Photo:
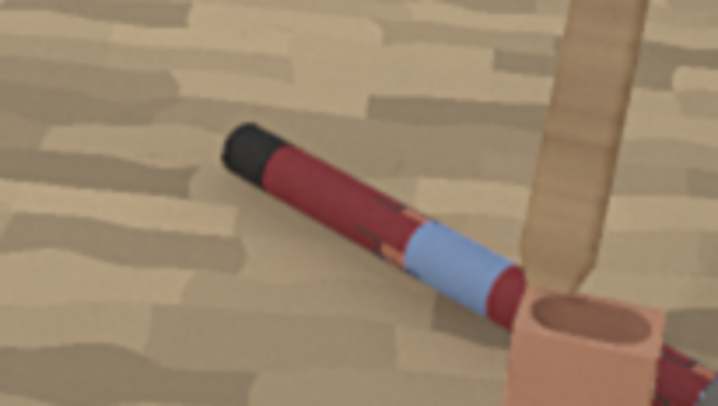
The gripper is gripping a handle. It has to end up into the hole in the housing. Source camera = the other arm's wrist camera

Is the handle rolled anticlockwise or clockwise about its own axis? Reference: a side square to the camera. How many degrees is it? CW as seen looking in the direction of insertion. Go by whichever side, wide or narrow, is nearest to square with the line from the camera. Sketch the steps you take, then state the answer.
Across its leading end, its midline runs from (528, 284) to (573, 295)
Square to the camera, that would run from (526, 284) to (574, 295)
So it's rolled about 20° clockwise
Answer: Clockwise, 20°

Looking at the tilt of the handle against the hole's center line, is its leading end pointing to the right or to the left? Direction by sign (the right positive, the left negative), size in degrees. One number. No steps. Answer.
-4

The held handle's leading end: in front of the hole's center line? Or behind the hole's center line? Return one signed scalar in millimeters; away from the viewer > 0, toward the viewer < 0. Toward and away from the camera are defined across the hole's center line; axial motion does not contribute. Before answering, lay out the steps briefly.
Leading end at (550, 289), hole at (590, 319)
Gap along the axis ≈ 2.8 mm
Pushed straight in, it lands at (547, 310)
Its miss has a component of 2.4 px away from the viewer
Scale that way ≈ 4.66 px/mm
Offset = 2.4 / 4.66 = 0.5 mm
Answer: 0.5

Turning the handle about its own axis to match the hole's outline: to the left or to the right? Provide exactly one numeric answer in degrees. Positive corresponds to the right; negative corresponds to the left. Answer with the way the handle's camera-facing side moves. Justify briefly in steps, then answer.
Across its leading end, its midline runs from (528, 284) to (573, 295)
Matched to the hole, that would run from (526, 284) to (574, 295)
So it's rolled about 15° to the left
Answer: 15

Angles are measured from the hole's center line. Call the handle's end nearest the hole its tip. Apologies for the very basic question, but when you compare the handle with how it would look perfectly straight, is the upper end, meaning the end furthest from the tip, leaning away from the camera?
Yes

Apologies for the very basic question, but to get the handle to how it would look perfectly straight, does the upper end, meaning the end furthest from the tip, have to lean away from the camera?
No
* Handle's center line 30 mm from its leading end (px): (601, 41)
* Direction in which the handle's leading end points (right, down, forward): [-0.21, 0.97, -0.11]
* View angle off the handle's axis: 87°
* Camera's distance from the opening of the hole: 19.8 cm
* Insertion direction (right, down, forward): [-0.09, 0.92, 0.38]
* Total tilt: 29°
